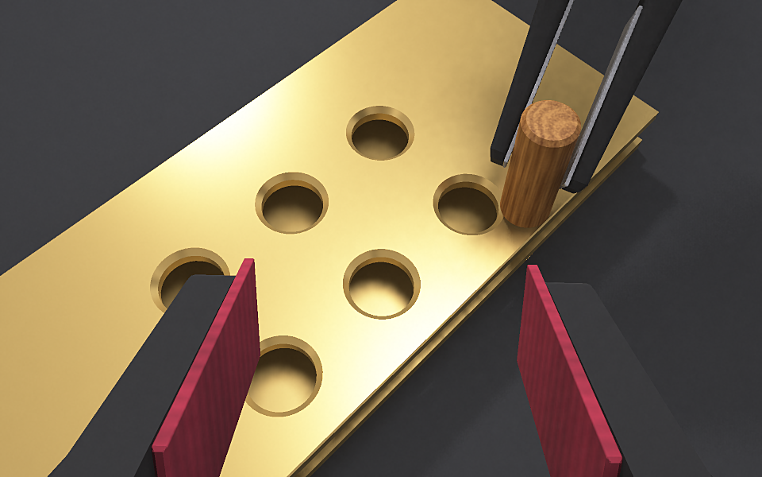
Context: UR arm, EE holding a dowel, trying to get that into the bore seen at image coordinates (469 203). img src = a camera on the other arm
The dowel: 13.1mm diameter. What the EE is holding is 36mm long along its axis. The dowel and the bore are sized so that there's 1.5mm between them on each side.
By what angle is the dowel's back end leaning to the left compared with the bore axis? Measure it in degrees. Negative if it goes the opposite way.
2.7

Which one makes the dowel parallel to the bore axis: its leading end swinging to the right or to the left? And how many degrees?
2.7° left

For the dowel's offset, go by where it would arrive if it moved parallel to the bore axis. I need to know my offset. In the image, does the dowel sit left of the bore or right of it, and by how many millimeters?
Right of it, 14.0 mm

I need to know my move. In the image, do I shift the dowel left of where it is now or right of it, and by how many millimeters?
Left of it, 14.0 mm
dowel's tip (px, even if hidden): (524, 208)
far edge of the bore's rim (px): (477, 180)
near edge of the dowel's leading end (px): (519, 225)
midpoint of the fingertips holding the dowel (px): (533, 176)
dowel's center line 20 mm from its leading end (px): (538, 163)
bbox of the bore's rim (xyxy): [438, 178, 499, 230]
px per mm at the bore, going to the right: 3.8
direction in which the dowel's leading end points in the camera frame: [0.01, 0.49, 0.87]

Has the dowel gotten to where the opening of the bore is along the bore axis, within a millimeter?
yes
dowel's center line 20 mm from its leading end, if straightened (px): (542, 163)
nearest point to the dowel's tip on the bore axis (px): (469, 203)
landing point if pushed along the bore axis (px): (524, 209)
